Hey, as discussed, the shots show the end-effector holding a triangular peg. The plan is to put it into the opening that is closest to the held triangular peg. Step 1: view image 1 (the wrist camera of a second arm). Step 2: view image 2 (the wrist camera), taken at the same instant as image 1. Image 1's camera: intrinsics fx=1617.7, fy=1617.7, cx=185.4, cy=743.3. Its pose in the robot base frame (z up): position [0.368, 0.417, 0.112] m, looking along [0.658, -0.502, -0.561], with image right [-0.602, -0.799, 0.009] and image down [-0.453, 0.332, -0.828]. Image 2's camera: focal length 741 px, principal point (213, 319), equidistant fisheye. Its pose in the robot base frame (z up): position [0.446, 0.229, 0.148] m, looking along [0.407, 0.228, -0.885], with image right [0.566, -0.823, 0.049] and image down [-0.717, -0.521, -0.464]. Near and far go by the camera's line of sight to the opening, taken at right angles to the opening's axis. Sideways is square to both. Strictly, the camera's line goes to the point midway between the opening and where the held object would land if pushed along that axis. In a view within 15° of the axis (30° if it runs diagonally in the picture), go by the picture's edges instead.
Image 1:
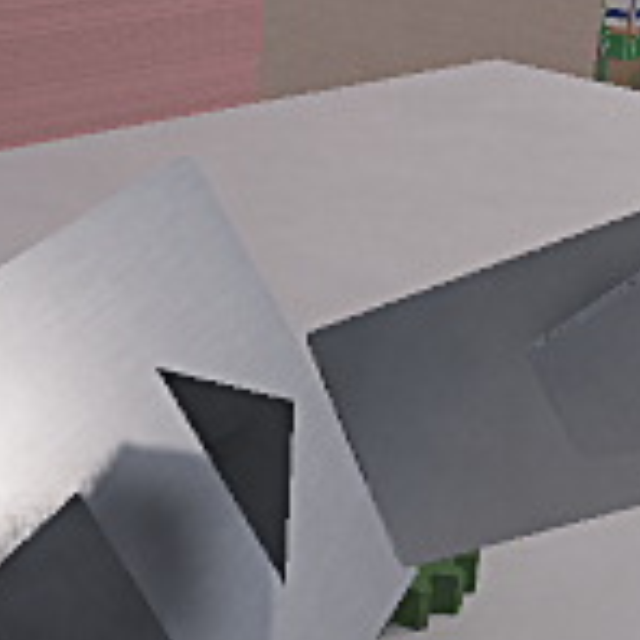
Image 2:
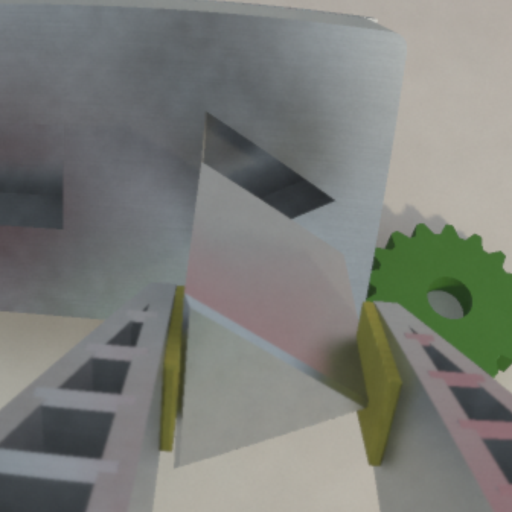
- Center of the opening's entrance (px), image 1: (247, 451)
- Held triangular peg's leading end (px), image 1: (372, 428)
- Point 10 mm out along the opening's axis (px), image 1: (303, 424)
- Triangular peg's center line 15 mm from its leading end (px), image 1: (470, 397)
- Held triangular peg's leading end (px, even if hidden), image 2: (245, 243)
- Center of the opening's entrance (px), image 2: (245, 192)
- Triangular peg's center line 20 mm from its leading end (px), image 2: (245, 296)
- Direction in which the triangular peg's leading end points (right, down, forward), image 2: [0.04, -0.57, 0.82]
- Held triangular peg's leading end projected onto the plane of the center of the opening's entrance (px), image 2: (244, 212)
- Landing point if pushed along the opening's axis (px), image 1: (265, 479)

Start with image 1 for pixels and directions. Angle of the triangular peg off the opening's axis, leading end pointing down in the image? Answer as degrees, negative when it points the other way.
-7

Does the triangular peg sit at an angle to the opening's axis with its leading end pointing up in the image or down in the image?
Up

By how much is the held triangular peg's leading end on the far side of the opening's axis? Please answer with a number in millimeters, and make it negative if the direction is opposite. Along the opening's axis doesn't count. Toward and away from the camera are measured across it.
+1

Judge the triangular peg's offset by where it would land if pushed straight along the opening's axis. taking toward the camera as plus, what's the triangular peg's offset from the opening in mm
-1 mm
